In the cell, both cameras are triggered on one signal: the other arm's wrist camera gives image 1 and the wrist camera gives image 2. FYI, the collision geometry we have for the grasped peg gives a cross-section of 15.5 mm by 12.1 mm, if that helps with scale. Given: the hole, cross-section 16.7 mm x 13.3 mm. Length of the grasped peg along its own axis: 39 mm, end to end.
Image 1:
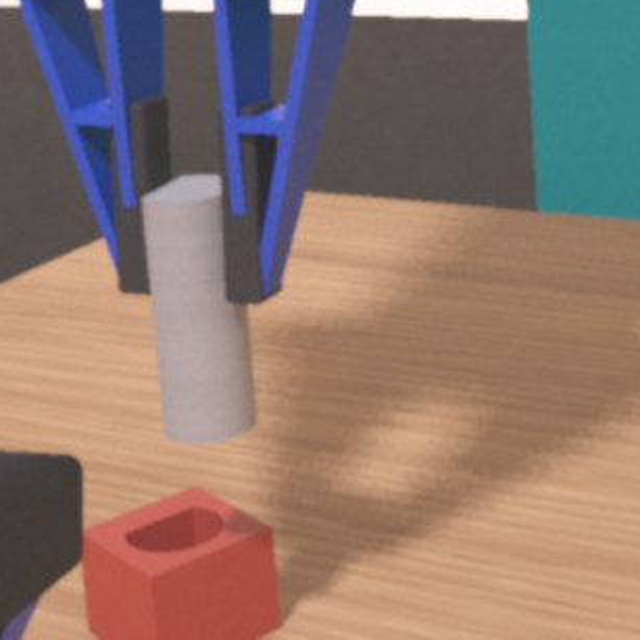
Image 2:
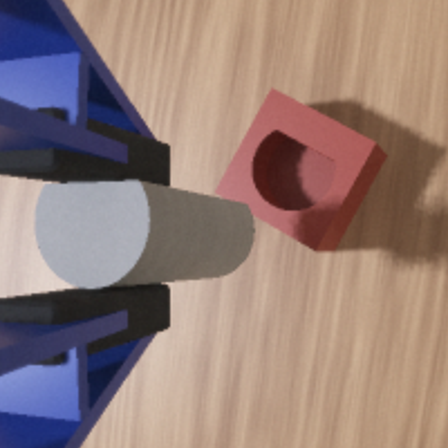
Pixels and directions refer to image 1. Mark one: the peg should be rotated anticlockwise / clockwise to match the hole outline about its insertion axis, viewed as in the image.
clockwise
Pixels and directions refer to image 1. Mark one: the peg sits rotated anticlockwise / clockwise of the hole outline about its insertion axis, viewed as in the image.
anticlockwise
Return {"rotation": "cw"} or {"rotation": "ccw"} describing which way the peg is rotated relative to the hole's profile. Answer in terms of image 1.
{"rotation": "ccw"}
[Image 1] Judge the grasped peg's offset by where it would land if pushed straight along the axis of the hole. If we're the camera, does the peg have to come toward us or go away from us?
away from us
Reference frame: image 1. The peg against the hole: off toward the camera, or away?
toward the camera
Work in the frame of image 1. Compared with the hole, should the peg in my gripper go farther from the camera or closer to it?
It should go farther from the camera.
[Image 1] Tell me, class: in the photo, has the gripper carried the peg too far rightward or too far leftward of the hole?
It has carried it too far rightward.
